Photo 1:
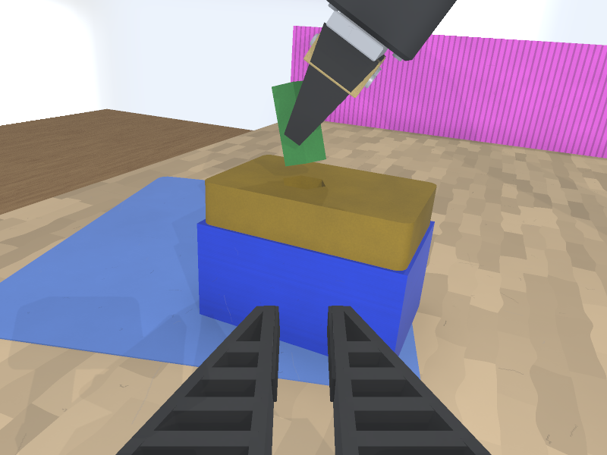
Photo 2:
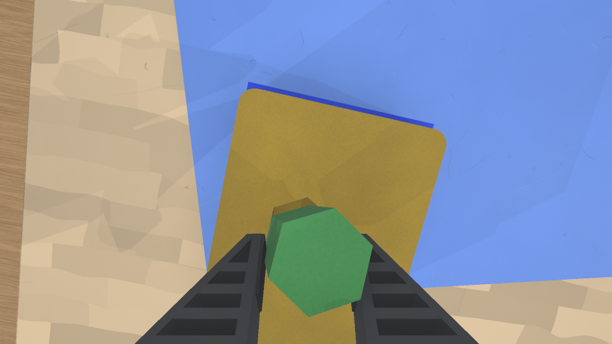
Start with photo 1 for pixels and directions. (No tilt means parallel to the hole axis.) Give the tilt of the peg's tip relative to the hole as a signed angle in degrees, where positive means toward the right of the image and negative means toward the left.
+13°

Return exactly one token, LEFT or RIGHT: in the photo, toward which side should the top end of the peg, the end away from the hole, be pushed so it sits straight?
RIGHT

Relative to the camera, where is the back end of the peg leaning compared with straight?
Away from the camera
